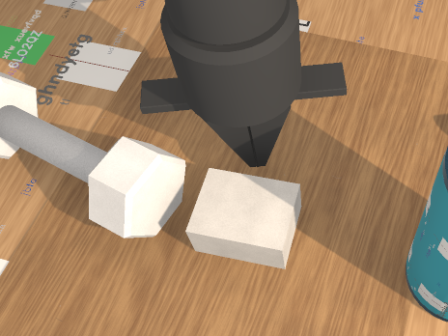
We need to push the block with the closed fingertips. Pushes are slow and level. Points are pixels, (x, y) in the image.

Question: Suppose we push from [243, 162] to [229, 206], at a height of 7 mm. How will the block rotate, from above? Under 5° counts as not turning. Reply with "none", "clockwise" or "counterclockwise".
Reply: counterclockwise

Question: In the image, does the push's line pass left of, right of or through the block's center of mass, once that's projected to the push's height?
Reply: Left of it

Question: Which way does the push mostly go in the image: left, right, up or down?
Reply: down
